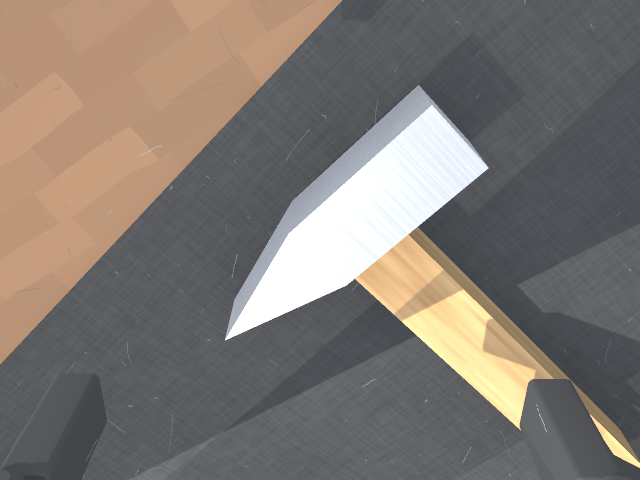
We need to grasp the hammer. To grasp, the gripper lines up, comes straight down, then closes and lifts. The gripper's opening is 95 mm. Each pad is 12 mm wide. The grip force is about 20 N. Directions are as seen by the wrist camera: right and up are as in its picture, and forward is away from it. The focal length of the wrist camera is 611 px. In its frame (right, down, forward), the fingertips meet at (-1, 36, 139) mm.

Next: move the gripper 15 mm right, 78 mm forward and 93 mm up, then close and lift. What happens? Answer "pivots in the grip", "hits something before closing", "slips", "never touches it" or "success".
slips
